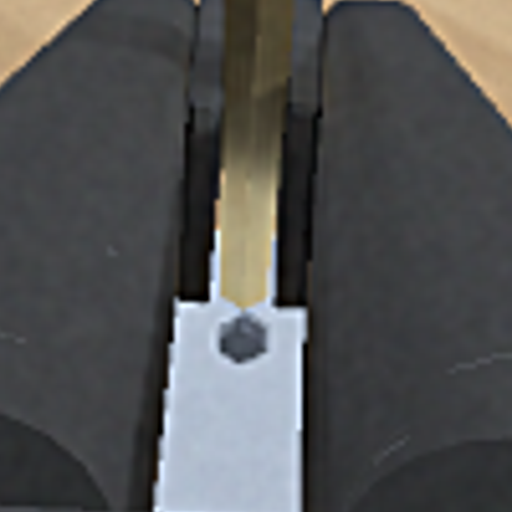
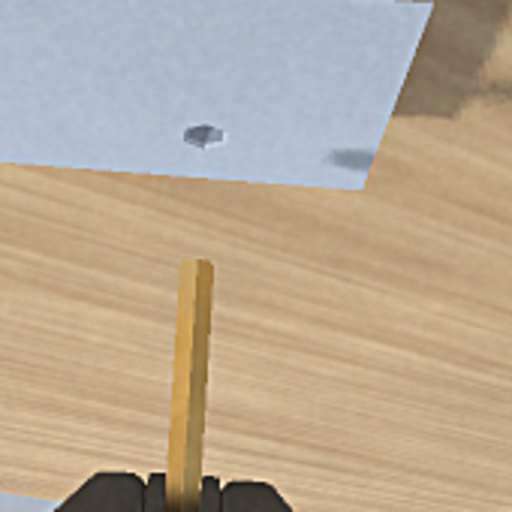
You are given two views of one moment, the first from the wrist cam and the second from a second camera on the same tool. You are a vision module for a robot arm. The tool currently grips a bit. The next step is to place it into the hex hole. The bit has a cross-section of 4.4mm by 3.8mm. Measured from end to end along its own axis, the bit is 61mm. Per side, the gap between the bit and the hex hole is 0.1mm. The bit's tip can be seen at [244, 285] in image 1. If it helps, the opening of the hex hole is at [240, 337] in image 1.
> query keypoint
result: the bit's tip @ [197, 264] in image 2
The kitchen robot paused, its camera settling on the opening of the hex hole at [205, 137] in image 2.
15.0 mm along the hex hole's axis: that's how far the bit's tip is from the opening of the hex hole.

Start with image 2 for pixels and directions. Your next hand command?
It's lined up and straight, so push it straight in.
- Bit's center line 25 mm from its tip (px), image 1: [250, 173]
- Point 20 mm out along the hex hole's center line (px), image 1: [245, 265]
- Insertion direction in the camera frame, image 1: [-0.05, 0.38, 0.93]
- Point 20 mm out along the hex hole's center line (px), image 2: [194, 307]
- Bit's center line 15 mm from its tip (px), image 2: [189, 394]
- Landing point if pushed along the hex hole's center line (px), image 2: [205, 137]
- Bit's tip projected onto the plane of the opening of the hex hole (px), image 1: [240, 337]
